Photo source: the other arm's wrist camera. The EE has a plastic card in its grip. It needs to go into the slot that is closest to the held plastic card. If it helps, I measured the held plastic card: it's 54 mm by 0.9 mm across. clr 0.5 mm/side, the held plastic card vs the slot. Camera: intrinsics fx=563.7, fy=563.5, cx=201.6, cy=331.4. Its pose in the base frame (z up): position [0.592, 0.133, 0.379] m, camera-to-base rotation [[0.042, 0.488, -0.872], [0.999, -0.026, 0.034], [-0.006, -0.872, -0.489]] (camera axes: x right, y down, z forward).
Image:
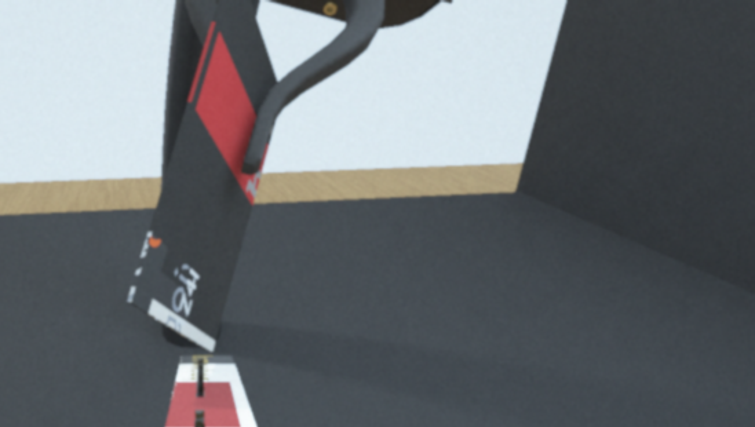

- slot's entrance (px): (200, 374)
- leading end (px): (176, 331)
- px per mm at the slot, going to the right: 3.8
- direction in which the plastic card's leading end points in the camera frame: [-0.27, 0.95, -0.14]
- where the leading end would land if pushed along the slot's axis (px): (177, 376)
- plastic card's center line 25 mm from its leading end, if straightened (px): (176, 232)
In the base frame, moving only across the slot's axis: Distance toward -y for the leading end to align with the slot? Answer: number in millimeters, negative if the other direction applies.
-6
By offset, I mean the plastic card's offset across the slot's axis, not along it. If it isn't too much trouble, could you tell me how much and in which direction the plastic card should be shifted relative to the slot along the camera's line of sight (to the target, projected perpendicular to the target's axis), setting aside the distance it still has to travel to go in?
3 mm away from the camera
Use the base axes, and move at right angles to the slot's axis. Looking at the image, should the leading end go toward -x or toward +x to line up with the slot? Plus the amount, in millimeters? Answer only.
3 mm -x
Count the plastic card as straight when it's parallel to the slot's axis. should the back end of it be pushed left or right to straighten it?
left
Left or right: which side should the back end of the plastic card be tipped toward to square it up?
Left
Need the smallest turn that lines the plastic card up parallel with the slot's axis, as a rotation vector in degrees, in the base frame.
[15, 14, 6]
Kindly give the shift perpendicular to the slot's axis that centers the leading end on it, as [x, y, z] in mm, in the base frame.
[-2.9, 6.2, -1.4]
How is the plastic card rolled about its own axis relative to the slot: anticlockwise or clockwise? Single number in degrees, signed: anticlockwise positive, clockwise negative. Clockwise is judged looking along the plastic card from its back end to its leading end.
-22
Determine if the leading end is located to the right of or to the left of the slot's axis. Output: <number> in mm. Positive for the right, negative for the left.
-6
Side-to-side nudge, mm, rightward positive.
6 mm
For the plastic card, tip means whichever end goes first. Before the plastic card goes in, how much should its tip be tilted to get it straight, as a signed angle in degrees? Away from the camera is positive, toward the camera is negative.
+14°
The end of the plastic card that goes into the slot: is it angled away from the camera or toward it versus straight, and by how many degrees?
Toward the camera, 14°
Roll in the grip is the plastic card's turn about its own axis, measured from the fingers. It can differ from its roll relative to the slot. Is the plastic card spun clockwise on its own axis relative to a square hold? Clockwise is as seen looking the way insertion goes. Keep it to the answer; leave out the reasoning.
yes
